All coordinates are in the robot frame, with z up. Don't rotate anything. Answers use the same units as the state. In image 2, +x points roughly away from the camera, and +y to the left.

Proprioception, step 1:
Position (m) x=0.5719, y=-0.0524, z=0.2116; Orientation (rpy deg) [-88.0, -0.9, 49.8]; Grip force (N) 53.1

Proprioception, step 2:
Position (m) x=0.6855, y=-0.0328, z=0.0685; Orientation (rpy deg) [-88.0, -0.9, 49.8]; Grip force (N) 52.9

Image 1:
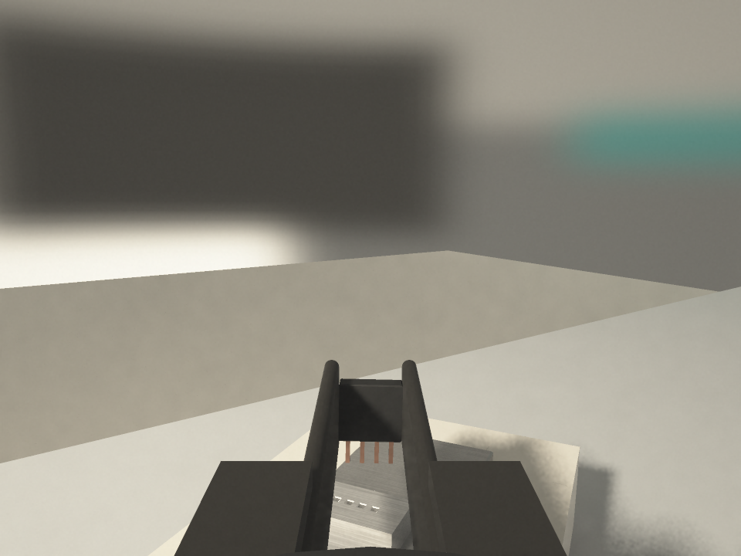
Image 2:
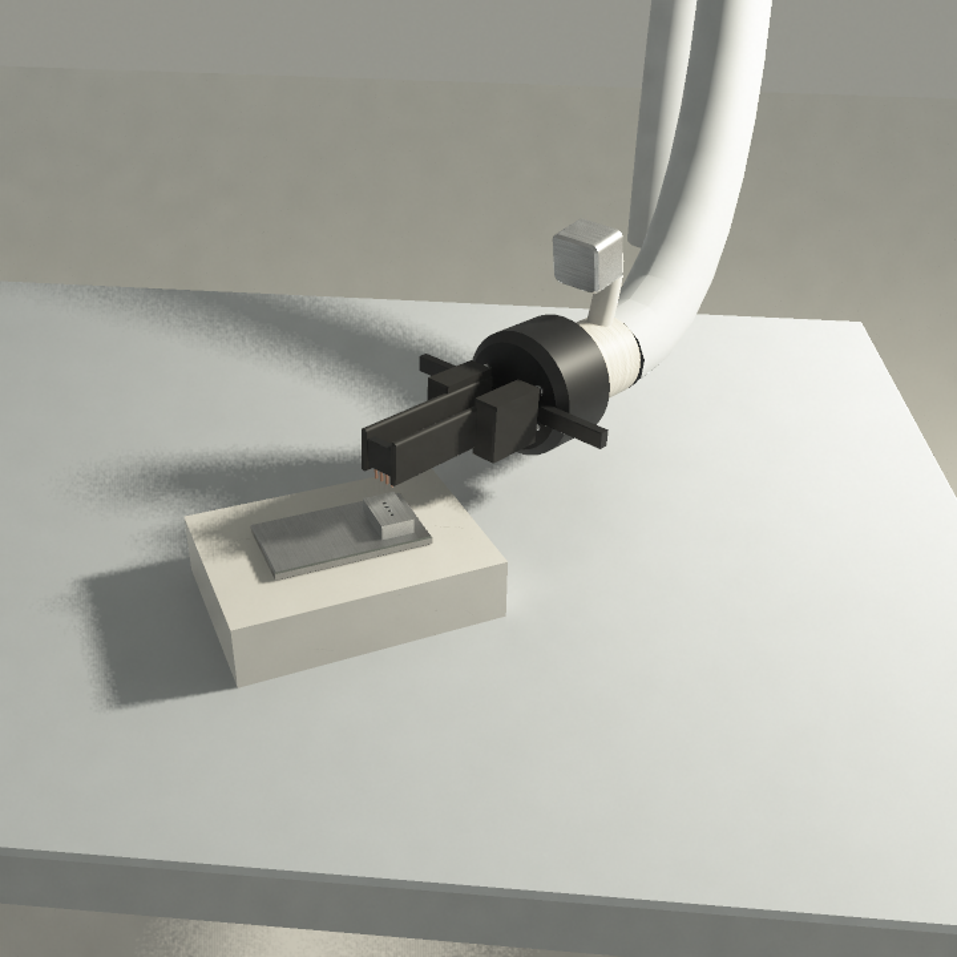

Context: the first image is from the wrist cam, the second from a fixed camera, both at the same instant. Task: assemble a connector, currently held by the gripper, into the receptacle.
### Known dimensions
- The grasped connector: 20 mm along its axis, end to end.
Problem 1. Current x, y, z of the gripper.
x=0.6855, y=-0.0328, z=0.0685
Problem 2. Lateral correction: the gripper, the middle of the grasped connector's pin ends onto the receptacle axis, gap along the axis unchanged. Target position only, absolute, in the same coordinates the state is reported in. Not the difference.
x=0.6823, y=-0.0344, z=0.0685
